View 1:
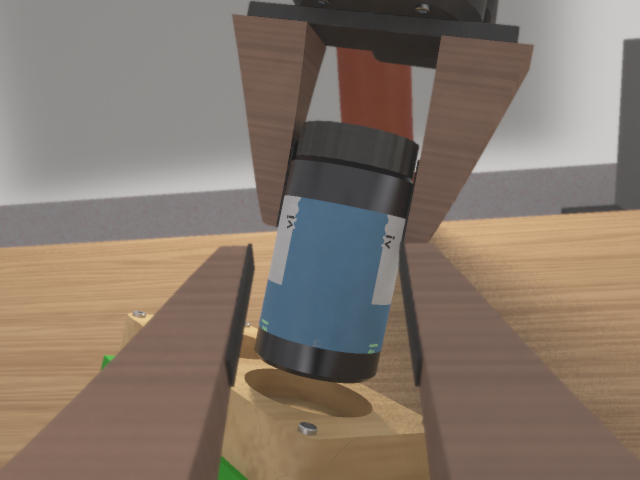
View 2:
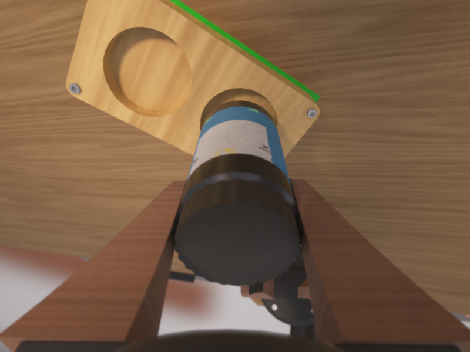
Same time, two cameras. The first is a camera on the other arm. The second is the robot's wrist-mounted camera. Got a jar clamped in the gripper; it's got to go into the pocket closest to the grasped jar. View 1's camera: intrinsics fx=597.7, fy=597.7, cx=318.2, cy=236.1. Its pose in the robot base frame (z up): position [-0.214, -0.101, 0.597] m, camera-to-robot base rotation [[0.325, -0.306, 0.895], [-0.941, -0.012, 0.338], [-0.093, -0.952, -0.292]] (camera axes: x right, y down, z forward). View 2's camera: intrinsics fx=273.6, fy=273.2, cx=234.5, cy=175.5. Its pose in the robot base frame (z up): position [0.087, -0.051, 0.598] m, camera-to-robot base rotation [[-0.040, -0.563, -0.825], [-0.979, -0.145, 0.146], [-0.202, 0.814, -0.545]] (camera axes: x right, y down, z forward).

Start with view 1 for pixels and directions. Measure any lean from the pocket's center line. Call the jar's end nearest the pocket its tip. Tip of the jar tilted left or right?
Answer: Right
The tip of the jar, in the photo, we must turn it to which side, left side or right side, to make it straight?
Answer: left
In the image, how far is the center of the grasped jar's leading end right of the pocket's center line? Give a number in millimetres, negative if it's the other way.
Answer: -0.4
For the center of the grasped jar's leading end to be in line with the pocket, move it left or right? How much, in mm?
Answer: Right, 0.4 mm
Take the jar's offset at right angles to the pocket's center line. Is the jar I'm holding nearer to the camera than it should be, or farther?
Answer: It's nearer than it should be.
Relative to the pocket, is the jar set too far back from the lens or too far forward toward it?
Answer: Too far forward toward the lens, 1.3 mm.
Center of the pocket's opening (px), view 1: [308, 390]
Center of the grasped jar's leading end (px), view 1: [314, 364]
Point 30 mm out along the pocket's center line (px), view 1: [328, 311]
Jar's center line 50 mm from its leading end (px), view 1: [341, 230]
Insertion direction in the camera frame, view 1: [-0.24, 0.97, 0.02]
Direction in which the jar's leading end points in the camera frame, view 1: [-0.20, 0.98, 0.02]
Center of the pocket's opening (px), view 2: [238, 126]
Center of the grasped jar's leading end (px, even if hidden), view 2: [239, 136]
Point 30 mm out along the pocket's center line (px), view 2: [240, 150]
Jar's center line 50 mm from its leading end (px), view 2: [238, 187]
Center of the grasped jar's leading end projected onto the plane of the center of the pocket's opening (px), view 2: [238, 128]
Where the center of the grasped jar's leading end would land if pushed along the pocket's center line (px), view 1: [307, 391]
